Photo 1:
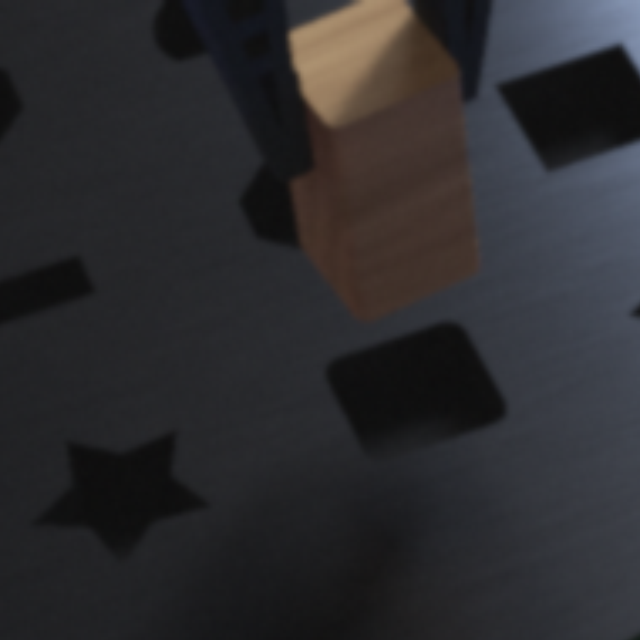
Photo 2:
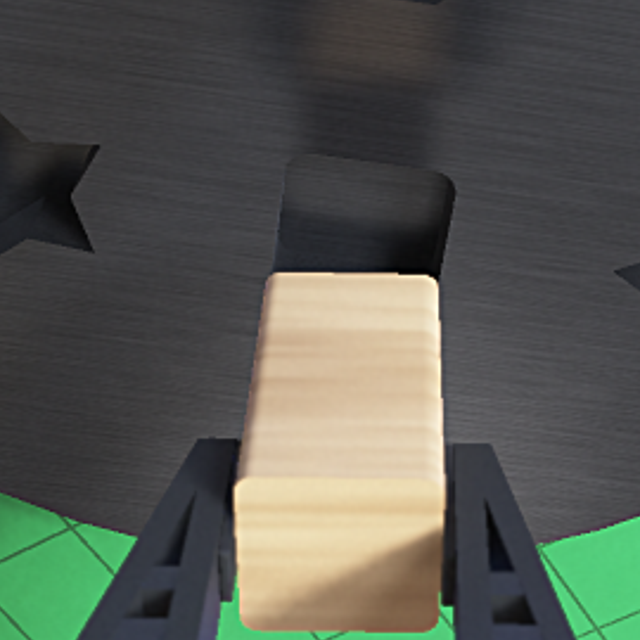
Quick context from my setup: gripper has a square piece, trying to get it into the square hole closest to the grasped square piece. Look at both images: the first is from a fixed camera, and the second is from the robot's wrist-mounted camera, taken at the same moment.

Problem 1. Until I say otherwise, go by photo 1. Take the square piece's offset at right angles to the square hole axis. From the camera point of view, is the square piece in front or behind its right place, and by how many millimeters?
Behind, 0.9 mm
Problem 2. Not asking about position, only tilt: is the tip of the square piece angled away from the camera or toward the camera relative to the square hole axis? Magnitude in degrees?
toward, 0.1°
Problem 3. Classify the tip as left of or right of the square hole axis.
left
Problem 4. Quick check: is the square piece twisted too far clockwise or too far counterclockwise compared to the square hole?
counterclockwise
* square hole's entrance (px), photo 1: (415, 390)
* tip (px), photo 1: (390, 255)
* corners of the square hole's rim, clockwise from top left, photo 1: (318, 364), (458, 316), (514, 416), (371, 467)
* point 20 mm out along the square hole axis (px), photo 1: (400, 288)
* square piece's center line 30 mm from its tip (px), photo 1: (366, 83)
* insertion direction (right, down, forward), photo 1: [0.05, 0.55, 0.83]
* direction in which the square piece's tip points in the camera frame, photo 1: [0.04, 0.56, 0.83]
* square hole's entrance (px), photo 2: (361, 236)
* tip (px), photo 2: (351, 345)
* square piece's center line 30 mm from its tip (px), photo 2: (341, 527)
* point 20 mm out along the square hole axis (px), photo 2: (355, 325)
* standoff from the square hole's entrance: 2.55 cm
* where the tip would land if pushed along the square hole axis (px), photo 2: (359, 229)
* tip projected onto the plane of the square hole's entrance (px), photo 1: (410, 386)
